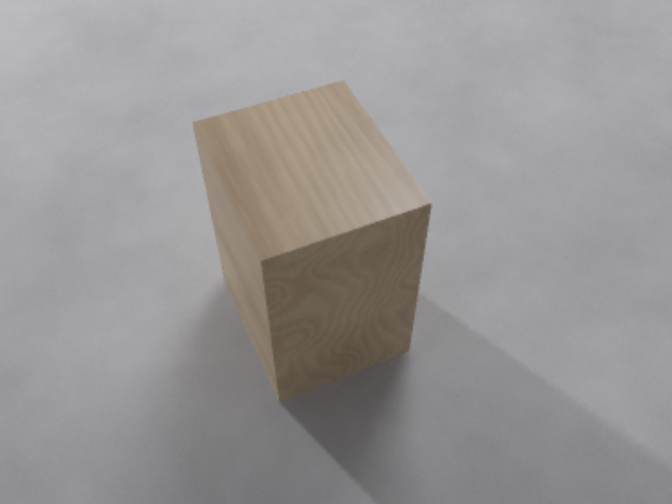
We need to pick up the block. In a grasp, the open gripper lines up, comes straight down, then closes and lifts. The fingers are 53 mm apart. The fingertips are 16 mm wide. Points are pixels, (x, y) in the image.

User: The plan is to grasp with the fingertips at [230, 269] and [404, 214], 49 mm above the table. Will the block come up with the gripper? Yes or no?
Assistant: Yes
